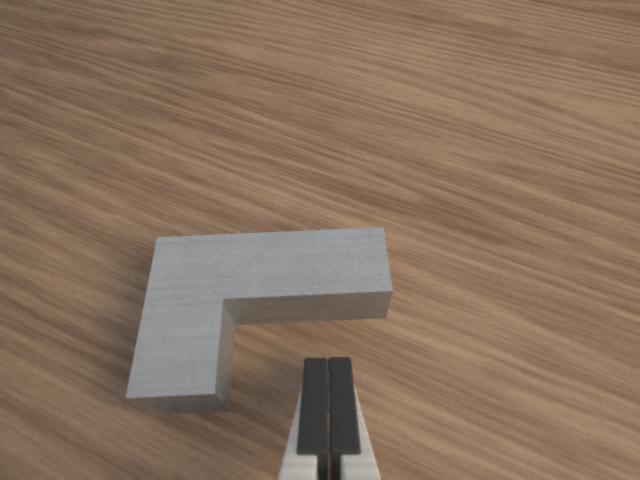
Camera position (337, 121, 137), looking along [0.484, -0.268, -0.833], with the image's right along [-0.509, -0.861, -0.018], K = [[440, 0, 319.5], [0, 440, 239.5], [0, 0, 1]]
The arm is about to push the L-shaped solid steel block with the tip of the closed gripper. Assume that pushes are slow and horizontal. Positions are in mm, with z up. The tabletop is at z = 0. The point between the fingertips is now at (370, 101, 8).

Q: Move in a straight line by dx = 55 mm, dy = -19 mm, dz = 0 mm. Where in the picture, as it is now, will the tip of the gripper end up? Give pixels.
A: (293, 217)

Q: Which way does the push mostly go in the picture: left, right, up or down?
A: up

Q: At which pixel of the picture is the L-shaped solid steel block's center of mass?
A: (251, 298)

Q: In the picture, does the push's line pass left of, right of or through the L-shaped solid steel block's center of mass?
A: Right of it

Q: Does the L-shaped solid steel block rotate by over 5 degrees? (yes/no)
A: yes
